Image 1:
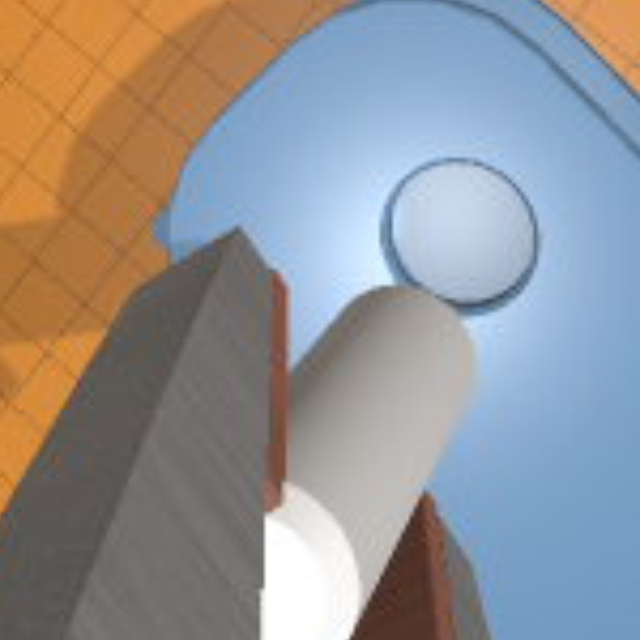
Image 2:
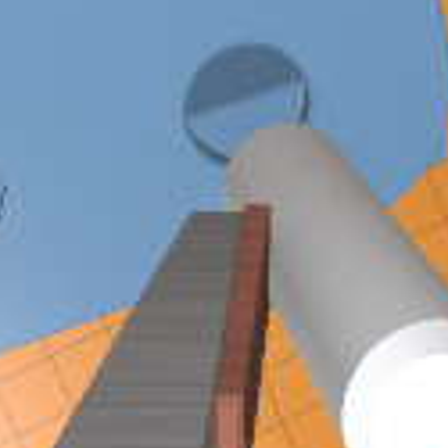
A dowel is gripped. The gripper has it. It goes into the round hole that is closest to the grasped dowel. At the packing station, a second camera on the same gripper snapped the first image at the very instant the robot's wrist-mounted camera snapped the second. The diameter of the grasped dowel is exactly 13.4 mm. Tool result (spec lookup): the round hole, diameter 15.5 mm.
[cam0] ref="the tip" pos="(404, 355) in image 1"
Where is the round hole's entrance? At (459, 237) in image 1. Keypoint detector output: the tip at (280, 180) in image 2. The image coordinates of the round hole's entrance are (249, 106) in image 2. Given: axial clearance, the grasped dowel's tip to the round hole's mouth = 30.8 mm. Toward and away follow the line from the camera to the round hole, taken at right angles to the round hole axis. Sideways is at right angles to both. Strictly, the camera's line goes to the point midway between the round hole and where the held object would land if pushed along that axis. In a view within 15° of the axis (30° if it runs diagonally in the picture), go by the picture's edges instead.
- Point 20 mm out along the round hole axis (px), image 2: (279, 159)
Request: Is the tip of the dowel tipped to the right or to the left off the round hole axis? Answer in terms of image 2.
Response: Left
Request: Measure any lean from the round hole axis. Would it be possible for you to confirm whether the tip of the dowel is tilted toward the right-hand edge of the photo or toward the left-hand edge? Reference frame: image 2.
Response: It is tilted toward the left-hand edge.
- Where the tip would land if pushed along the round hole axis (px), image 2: (235, 95)
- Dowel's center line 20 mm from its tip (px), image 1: (355, 428)
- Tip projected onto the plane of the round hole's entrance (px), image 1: (454, 259)
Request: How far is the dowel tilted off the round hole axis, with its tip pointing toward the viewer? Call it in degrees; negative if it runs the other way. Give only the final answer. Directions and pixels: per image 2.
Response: 1
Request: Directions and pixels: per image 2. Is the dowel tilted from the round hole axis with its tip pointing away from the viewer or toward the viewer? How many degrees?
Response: 1 deg toward
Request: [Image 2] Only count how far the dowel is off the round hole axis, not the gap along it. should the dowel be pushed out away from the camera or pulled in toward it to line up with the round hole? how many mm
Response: pushed out away from the camera, 2.2 mm
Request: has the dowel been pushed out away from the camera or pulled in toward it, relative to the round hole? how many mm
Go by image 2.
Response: pulled in toward the camera, 2.2 mm
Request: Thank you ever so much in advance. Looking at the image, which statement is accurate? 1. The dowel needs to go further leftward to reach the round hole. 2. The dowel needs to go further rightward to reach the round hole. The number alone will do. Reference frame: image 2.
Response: 2
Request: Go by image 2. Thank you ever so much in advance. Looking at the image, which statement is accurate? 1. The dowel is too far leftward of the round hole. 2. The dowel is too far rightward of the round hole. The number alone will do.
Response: 1
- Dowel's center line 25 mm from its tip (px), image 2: (343, 276)
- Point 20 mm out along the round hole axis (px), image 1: (428, 293)
